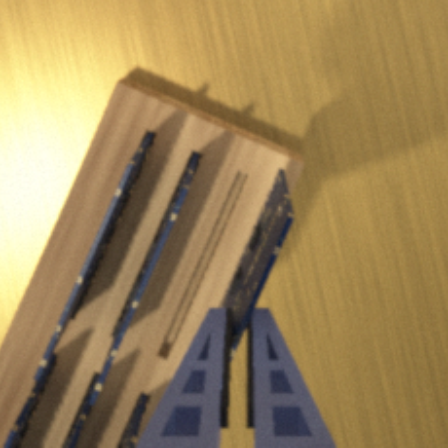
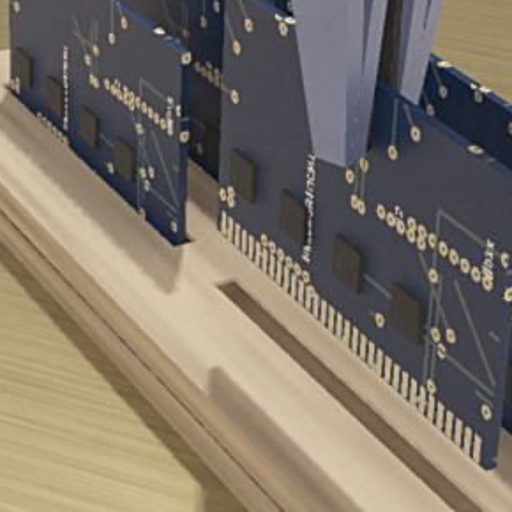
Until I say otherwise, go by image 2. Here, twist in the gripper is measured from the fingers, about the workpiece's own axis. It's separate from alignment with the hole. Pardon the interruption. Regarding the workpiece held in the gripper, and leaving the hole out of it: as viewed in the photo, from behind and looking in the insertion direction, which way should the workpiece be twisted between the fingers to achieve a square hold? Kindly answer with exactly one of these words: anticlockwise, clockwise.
anticlockwise
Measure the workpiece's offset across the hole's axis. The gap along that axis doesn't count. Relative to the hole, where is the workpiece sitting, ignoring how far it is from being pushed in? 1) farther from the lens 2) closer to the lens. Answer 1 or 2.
2
